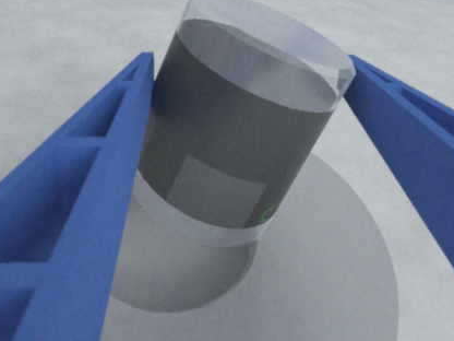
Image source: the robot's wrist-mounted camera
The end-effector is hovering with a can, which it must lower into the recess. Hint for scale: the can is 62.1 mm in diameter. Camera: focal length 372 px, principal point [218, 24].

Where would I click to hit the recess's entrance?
[173, 225]

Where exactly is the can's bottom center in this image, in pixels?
[197, 181]

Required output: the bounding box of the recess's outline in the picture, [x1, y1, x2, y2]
[89, 171, 252, 306]

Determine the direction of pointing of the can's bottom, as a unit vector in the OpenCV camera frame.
[-0.40, 0.88, 0.26]

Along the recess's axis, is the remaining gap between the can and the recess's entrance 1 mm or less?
No

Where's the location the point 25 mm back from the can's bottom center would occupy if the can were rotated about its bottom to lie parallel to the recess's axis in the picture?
[202, 126]

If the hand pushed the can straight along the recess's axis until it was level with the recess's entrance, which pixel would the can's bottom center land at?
[193, 224]

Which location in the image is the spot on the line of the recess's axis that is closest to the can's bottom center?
[176, 181]

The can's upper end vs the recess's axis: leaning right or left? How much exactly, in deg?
Right, 18°

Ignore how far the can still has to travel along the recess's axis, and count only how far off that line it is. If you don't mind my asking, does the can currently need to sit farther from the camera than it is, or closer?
closer

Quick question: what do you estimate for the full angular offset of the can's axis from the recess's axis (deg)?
18°
